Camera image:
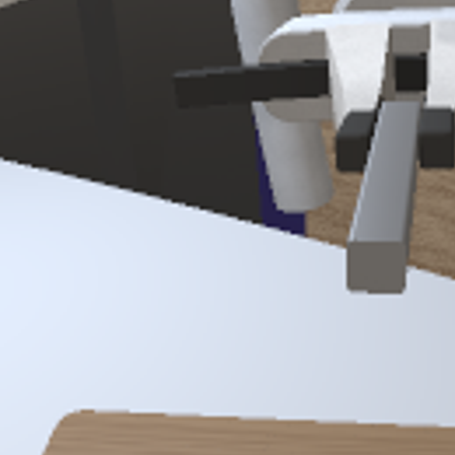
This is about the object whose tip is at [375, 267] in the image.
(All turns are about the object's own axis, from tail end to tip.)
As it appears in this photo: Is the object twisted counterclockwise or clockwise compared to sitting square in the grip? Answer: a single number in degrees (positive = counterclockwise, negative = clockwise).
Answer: -5
